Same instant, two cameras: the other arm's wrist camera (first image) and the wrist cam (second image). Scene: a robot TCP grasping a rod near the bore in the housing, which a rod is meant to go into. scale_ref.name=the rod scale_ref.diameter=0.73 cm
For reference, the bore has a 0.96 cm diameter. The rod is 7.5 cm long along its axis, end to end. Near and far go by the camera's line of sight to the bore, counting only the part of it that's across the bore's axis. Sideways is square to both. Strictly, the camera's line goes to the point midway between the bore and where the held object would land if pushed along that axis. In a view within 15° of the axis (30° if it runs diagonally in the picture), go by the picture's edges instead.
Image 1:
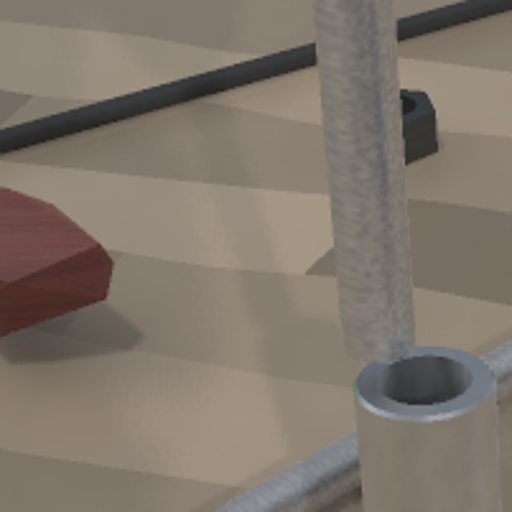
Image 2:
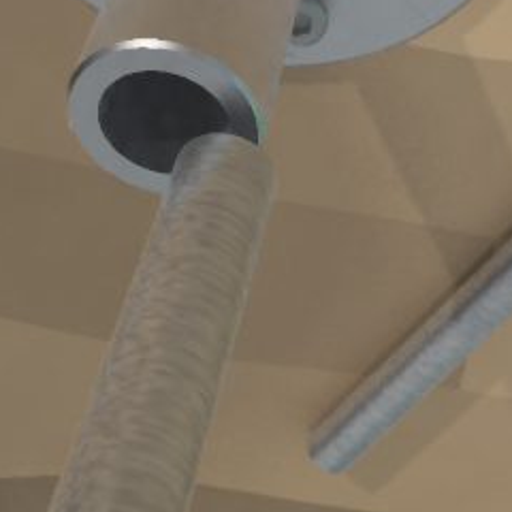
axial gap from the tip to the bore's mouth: 2.2 mm
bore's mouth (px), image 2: (164, 124)
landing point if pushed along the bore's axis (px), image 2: (233, 151)
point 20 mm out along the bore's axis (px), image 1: (412, 197)
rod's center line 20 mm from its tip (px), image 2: (170, 352)
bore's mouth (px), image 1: (424, 380)
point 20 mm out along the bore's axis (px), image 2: (101, 311)
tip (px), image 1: (379, 348)
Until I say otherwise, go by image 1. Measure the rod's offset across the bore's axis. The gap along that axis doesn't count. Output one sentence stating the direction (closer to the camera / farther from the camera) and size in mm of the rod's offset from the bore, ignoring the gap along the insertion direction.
The rod is 3.1 mm farther from the camera.
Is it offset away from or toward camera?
Away
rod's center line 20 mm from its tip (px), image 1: (366, 168)
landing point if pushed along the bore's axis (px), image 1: (381, 367)
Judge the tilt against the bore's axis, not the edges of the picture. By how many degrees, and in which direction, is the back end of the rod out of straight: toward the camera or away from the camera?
3°, toward the camera
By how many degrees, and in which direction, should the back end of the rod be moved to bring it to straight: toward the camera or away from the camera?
3°, away from the camera
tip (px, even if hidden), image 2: (228, 169)
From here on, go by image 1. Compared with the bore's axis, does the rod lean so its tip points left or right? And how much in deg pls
0°
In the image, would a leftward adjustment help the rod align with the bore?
No
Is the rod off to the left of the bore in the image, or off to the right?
It's off to the left.
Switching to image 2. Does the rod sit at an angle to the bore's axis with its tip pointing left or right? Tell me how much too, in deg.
1° right
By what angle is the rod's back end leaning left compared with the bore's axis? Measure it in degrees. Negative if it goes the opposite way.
1
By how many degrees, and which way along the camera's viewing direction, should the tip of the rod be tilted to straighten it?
2° toward the camera
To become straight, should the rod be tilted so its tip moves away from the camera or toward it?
It should be tilted so its tip moves toward the camera.
